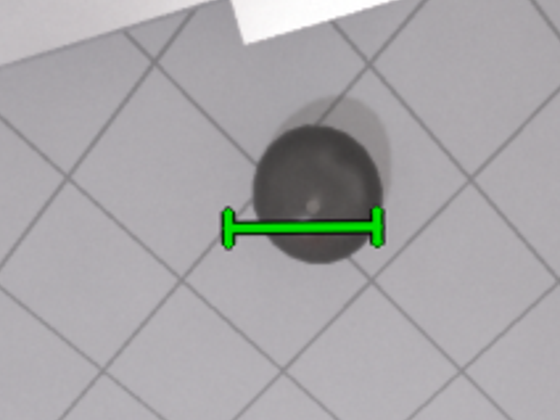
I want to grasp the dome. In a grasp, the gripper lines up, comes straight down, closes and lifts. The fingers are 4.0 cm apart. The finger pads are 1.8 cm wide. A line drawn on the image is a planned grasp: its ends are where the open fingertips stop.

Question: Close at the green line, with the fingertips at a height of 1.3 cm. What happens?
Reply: It slips out of the fingers as they lift.
